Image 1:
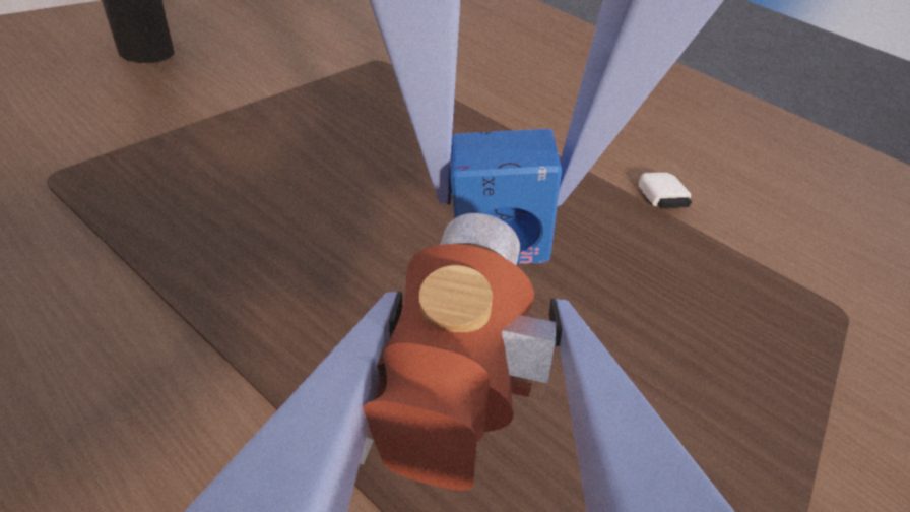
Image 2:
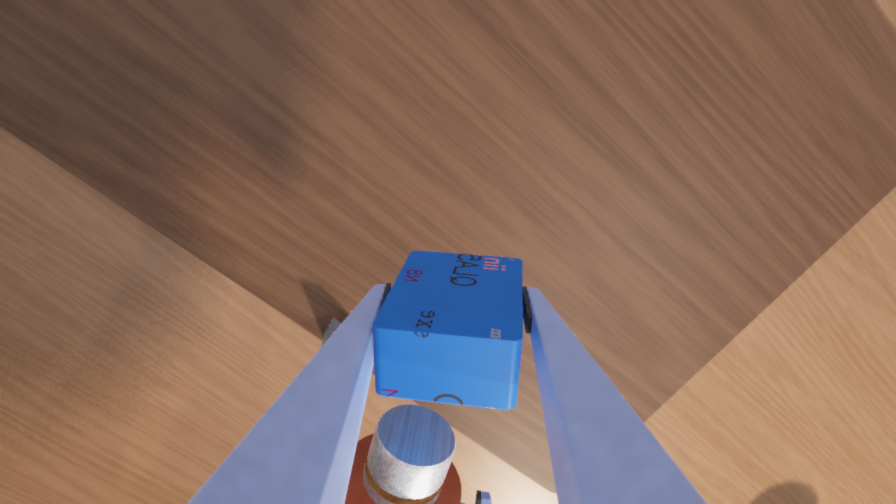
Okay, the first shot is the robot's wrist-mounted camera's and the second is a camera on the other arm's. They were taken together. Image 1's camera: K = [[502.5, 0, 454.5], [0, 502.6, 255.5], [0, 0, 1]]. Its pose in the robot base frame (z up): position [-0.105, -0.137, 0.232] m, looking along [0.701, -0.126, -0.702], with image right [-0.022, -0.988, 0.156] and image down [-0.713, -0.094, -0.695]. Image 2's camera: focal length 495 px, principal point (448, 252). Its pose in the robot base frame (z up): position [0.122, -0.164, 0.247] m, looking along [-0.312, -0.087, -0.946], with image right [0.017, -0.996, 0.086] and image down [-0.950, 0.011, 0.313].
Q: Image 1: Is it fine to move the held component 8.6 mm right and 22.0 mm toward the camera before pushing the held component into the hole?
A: No. That move goes the wrong way. Swing the held component's tail end 14 degrees right, pivoting on its leading end. Shift the held component 8.6 mm right and 22.0 mm away from the camera. Then push it straight in.
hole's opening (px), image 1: (505, 234)
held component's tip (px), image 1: (482, 239)
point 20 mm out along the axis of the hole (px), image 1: (509, 273)
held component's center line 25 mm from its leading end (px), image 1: (465, 298)
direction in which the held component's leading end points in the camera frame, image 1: [0.24, -0.76, 0.61]
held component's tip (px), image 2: (417, 433)
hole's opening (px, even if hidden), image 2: (457, 341)
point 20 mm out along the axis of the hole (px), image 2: (456, 390)
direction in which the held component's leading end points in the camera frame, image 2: [0.27, -0.87, -0.41]
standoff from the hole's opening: 21.2 mm
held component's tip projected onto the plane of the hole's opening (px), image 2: (417, 377)
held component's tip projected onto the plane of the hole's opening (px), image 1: (479, 196)
